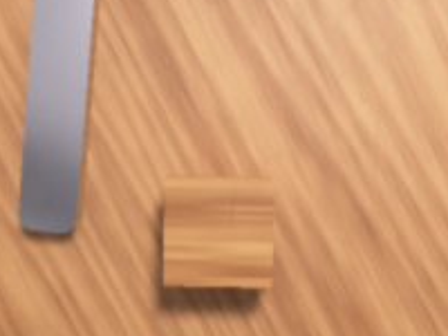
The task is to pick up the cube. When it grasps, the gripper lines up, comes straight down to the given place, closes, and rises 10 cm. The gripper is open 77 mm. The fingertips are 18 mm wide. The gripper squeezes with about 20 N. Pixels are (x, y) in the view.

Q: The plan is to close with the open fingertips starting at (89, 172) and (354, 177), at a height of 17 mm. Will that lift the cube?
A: Yes
